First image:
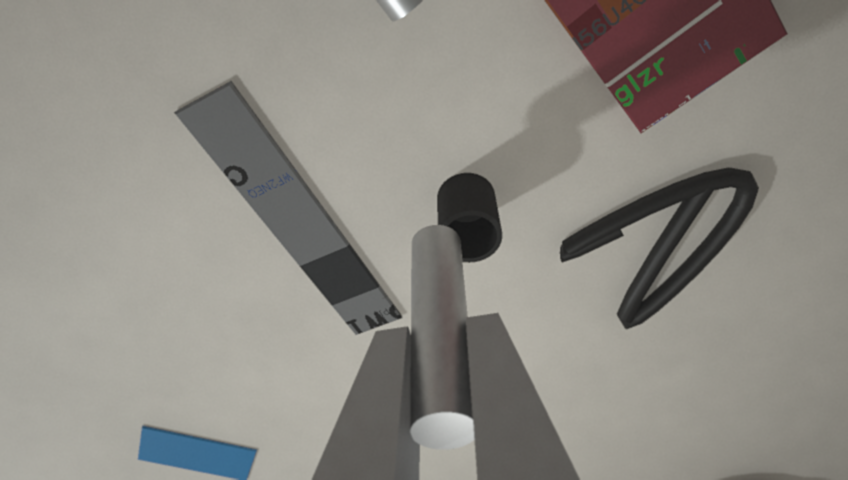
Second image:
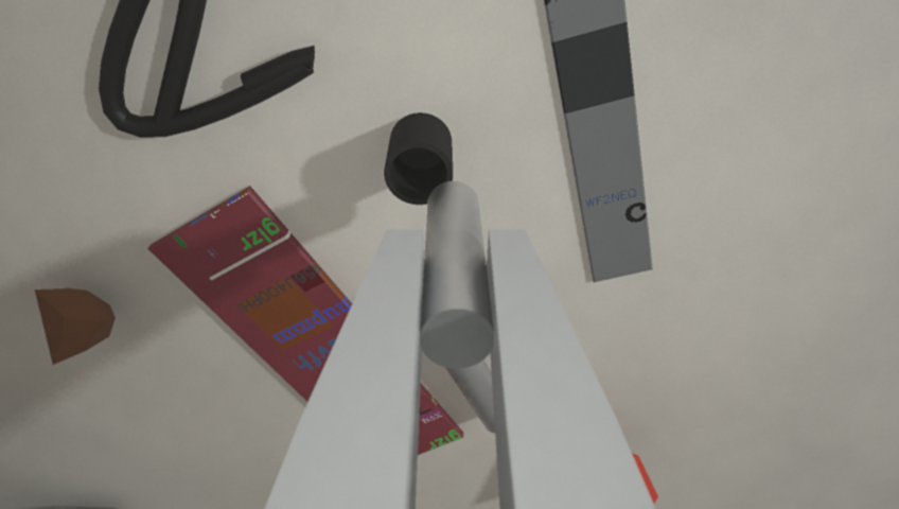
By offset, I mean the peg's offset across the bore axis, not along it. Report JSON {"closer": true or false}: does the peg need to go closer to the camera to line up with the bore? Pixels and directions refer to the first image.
{"closer": false}
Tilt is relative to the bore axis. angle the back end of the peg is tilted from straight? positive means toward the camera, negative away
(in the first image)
-4°
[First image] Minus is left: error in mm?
-9.3 mm
